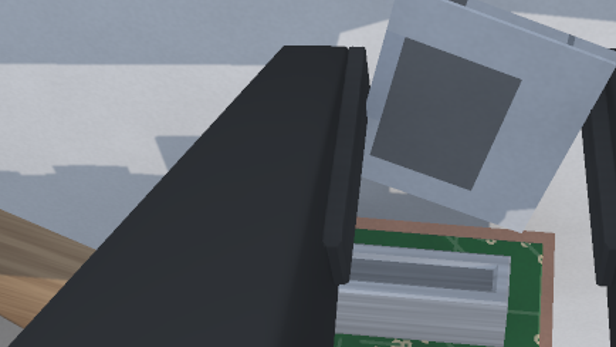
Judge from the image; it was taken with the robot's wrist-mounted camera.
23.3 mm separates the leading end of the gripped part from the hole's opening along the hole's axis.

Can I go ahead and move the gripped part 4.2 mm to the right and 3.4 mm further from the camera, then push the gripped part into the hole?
No. That move goes the wrong way. Swing the gripped part's tail end 15° to the left, pivoting on its leading end. Twist it 8° anticlockwise, as seen from its tail end. Shift the gripped part 4.2 mm to the left and 3.4 mm further from the camera. Then slide it straight in.
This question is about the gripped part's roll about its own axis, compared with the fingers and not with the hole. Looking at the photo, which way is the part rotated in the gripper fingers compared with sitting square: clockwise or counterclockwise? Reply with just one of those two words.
clockwise
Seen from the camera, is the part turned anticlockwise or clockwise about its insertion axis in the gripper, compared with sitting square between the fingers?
Clockwise
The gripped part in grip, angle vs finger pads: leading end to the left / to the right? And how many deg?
16° left
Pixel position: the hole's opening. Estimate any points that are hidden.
[409, 271]
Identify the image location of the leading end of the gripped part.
[436, 197]
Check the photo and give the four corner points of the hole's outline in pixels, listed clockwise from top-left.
[328, 253], [493, 267], [492, 288], [324, 274]
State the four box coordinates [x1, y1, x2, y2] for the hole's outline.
[324, 253, 493, 288]
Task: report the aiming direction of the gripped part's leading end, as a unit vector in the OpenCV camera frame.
[-0.28, 0.62, 0.73]
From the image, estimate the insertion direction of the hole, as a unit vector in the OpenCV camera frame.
[-0.03, 0.63, 0.77]
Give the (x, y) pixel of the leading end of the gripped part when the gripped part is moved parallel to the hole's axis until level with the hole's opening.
[437, 289]
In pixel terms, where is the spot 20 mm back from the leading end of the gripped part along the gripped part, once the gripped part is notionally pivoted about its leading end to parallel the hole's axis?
[435, 92]
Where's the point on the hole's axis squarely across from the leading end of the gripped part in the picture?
[403, 178]
